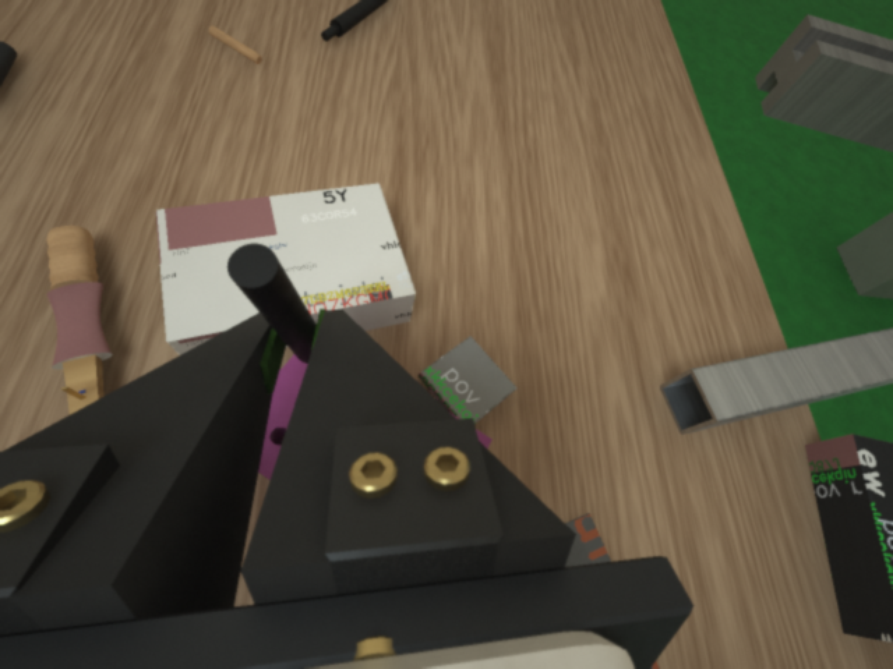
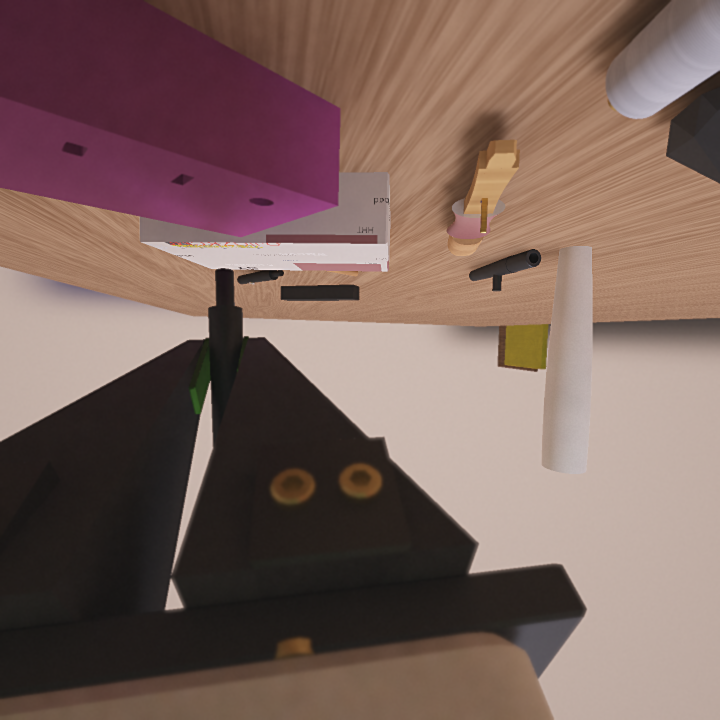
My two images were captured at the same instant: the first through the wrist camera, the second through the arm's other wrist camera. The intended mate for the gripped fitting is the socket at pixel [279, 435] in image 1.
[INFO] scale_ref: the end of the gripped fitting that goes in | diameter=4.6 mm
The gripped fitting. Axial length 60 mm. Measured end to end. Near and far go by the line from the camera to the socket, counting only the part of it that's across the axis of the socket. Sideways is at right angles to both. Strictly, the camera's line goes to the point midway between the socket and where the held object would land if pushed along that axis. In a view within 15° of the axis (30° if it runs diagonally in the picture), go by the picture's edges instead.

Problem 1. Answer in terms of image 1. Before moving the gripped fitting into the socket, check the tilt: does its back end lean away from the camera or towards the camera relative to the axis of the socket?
towards

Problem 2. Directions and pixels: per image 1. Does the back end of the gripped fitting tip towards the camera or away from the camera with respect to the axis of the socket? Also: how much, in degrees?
towards, 7°

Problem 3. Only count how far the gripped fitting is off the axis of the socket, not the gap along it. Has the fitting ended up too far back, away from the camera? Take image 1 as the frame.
Yes
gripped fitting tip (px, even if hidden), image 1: [317, 357]
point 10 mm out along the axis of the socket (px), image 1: [272, 427]
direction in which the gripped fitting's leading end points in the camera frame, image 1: [-0.12, 0.28, 0.95]
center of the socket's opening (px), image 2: [261, 202]
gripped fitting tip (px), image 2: [224, 270]
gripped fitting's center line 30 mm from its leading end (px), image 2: [227, 388]
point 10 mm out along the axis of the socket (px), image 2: [260, 250]
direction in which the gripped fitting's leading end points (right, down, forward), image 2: [-0.06, -0.99, 0.09]
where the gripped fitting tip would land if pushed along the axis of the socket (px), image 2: [224, 222]
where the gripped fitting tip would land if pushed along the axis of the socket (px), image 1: [321, 372]

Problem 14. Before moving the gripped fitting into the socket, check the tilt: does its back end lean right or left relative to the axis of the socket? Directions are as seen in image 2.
right

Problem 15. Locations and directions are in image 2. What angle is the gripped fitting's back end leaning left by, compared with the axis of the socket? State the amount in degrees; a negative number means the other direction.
-2
